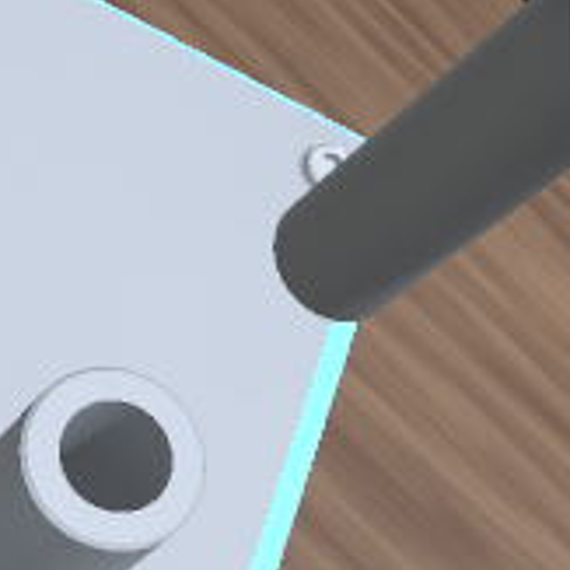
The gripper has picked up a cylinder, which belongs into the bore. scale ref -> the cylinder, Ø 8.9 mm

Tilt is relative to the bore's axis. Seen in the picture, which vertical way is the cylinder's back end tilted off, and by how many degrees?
Down, 2.1°

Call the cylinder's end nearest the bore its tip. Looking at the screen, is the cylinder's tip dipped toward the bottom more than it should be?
No
